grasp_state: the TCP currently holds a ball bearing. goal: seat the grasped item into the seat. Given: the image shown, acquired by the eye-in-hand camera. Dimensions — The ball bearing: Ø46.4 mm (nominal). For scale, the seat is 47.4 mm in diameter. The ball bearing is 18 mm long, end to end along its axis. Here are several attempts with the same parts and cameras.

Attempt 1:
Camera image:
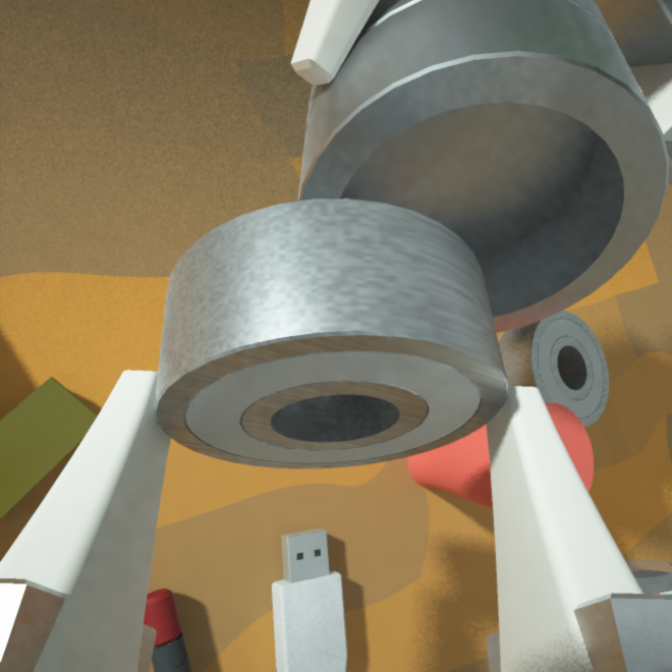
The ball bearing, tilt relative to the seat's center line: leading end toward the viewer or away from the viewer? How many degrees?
6° toward

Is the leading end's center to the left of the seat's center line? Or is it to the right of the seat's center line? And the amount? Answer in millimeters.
23.5 mm left

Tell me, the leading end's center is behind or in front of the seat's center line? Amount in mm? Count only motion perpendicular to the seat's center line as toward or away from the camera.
3.1 mm in front

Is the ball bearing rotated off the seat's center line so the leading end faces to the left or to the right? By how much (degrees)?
5° left
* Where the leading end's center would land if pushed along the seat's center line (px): (332, 233)

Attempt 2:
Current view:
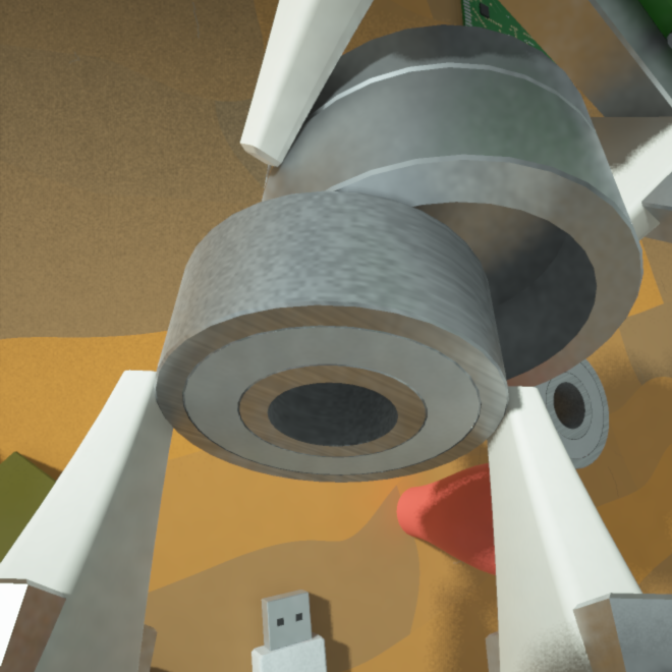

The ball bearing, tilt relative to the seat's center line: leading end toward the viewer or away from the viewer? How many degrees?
2° away

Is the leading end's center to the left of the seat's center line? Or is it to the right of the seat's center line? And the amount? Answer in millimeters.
15.7 mm left

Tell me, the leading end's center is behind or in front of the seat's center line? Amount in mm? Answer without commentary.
3.1 mm in front

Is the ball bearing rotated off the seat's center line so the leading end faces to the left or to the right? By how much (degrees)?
0°
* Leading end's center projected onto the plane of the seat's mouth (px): (337, 312)

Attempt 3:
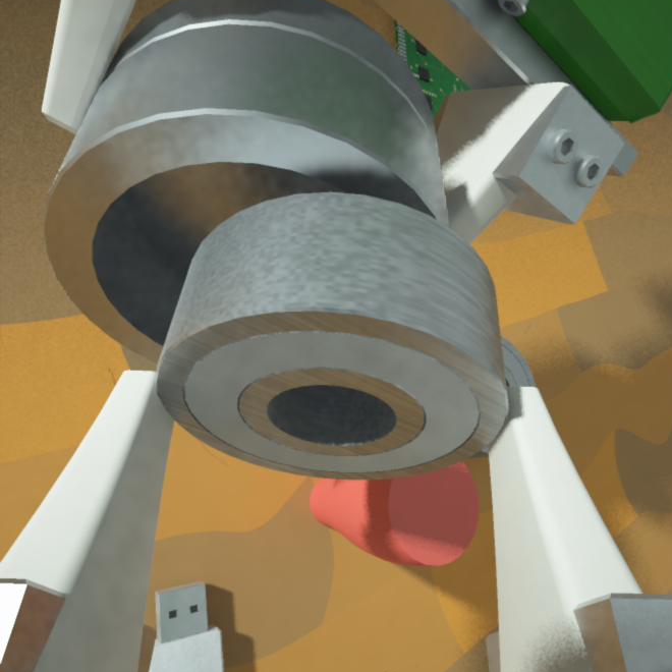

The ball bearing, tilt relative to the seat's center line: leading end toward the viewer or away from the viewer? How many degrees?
0°

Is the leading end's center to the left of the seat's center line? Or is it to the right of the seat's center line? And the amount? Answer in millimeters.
12.8 mm right

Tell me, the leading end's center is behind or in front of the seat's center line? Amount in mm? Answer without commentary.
0.2 mm behind

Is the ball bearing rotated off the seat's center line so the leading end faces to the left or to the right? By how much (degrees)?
4° right
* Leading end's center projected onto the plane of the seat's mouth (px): (342, 302)

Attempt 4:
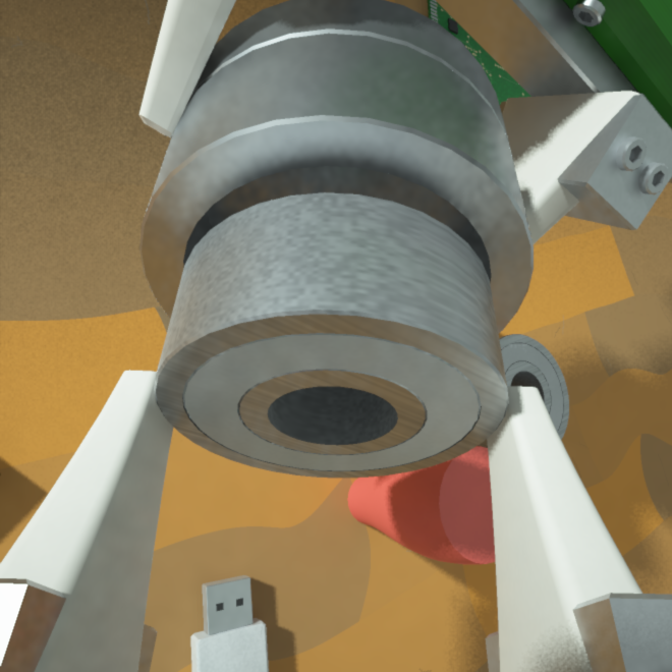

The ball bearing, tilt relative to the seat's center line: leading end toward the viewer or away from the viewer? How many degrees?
0°

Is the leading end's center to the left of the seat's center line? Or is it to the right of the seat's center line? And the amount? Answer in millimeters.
0.0 mm

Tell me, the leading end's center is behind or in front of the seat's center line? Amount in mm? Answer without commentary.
0.0 mm

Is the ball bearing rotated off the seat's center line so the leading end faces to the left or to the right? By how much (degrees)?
0°
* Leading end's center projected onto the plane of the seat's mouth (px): (338, 295)

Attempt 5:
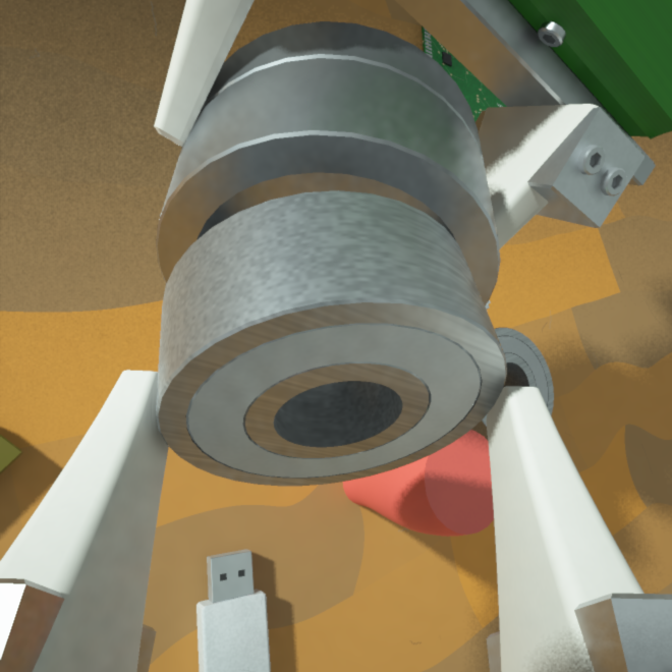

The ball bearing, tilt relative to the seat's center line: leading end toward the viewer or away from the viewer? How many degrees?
3° away

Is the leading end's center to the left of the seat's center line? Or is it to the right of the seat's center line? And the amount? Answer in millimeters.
0.9 mm left

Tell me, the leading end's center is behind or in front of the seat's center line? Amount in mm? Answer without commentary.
6.8 mm in front

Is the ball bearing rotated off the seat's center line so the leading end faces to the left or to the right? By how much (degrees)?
10° left
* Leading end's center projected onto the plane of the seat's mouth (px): (326, 257)

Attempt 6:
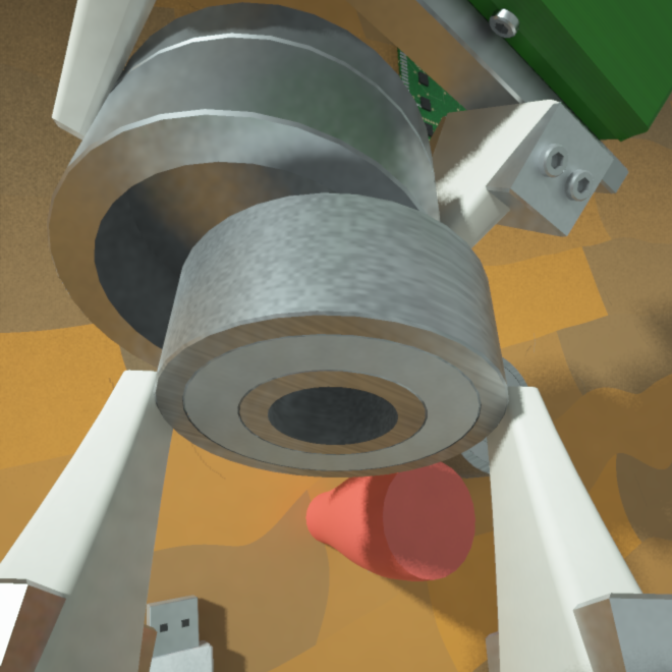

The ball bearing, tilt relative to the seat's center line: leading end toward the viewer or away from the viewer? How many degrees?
3° toward

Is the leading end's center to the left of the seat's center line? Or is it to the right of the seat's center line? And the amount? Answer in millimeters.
12.6 mm right

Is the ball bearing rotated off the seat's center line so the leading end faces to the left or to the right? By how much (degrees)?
1° left
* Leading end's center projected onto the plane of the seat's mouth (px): (336, 298)

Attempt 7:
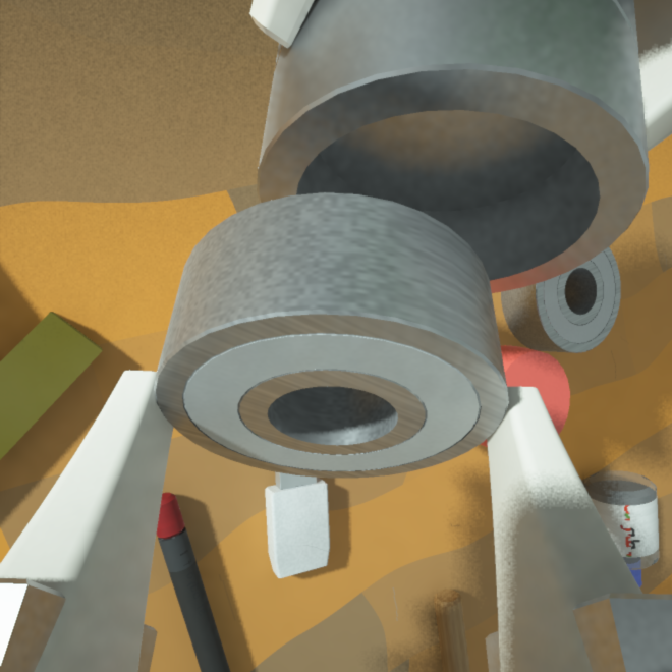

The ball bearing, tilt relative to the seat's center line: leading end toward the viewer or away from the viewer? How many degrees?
16° away

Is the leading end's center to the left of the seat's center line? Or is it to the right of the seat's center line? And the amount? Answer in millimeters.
15.2 mm left

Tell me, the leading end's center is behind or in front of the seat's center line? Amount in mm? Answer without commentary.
0.4 mm in front

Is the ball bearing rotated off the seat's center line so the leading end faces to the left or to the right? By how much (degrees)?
4° left
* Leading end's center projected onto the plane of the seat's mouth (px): (348, 213)

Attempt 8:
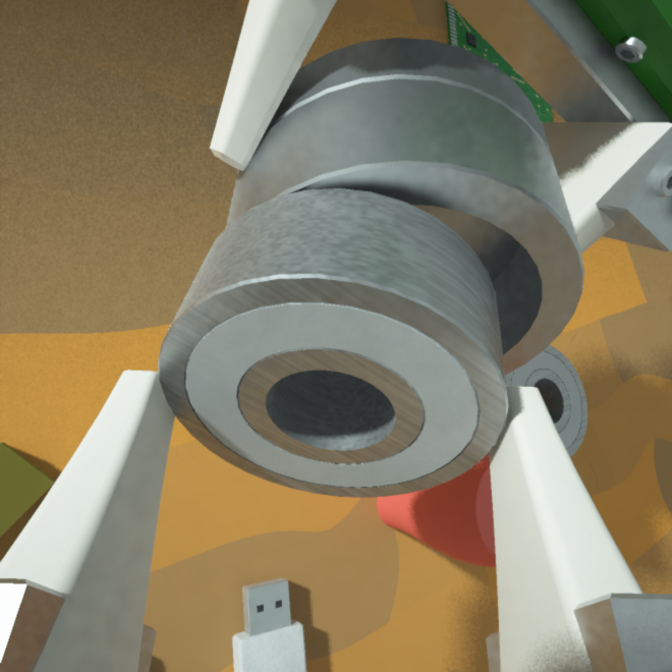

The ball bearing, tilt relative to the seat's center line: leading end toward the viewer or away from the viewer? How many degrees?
10° away

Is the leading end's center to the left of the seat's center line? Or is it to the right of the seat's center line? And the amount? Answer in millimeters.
8.1 mm left

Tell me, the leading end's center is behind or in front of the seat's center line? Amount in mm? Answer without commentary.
4.0 mm in front

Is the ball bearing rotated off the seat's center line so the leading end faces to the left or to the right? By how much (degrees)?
5° right
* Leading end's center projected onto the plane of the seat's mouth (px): (346, 301)
